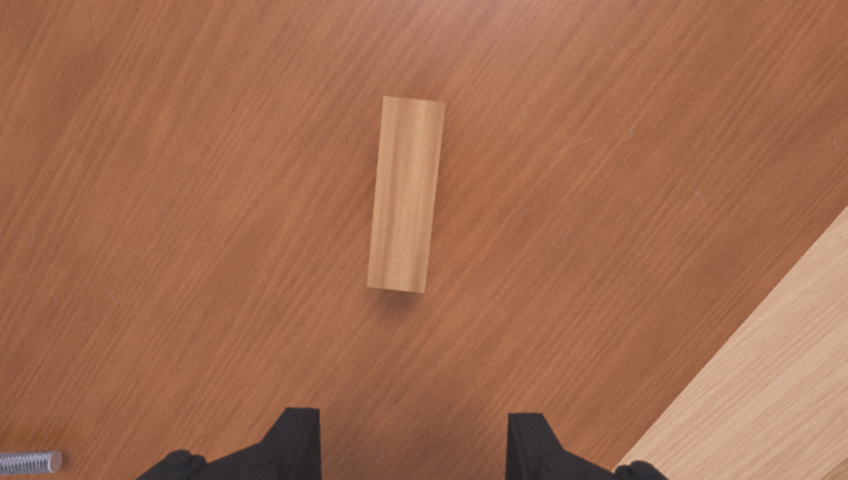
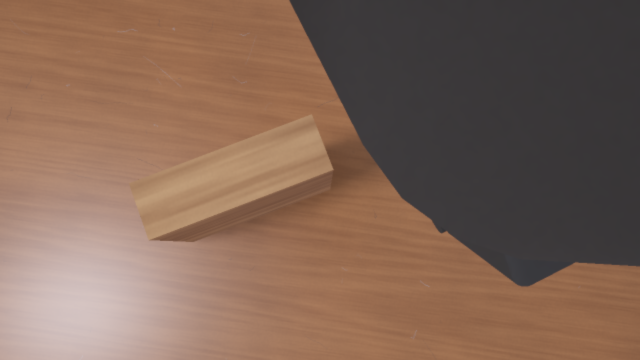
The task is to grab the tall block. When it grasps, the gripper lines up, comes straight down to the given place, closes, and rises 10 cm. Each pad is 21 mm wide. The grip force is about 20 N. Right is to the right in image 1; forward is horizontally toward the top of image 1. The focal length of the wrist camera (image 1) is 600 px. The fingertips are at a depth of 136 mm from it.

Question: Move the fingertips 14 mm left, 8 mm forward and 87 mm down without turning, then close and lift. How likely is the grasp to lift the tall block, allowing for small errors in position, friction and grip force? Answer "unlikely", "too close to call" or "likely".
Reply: too close to call

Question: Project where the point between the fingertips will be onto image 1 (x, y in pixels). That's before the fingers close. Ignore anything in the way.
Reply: (382, 295)

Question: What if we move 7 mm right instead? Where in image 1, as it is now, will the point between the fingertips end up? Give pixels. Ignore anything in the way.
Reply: (446, 453)
